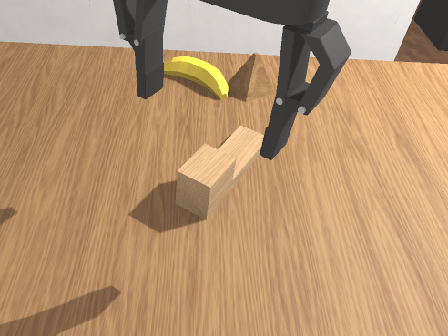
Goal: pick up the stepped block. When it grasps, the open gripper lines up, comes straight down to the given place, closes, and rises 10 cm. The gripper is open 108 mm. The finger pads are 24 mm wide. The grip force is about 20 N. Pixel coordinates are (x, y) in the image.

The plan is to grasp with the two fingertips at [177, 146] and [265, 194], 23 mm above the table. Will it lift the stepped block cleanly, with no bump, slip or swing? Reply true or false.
true
